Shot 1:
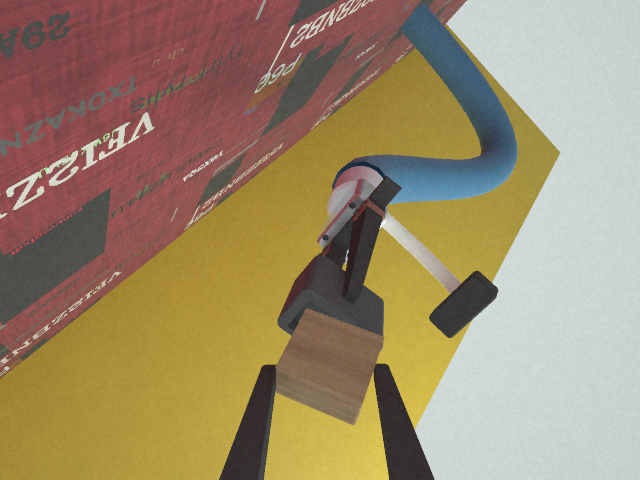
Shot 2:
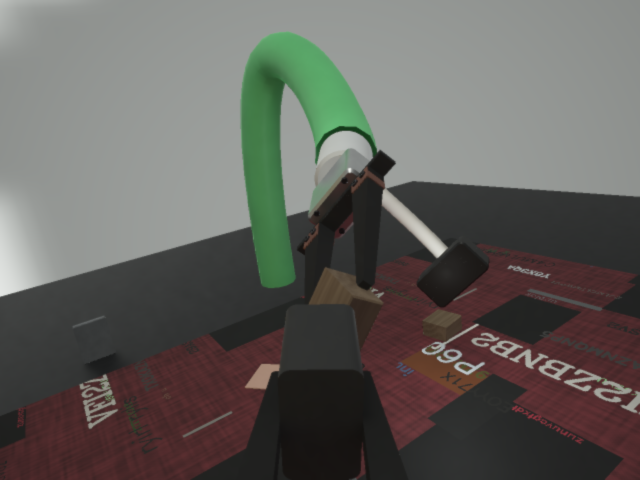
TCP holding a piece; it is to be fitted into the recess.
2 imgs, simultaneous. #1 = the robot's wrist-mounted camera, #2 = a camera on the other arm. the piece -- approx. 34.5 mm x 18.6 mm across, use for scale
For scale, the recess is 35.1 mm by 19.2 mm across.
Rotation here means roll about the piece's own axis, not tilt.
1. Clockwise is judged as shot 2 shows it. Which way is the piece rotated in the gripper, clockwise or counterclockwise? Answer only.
counterclockwise
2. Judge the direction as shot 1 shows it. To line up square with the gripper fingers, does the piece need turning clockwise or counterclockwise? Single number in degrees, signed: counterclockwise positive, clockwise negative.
6.7
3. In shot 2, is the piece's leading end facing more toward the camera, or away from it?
toward
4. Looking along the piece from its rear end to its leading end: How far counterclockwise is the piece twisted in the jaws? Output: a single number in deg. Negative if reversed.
-6.7
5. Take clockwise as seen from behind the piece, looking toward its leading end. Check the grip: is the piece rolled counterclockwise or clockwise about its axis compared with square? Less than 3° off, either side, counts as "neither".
clockwise
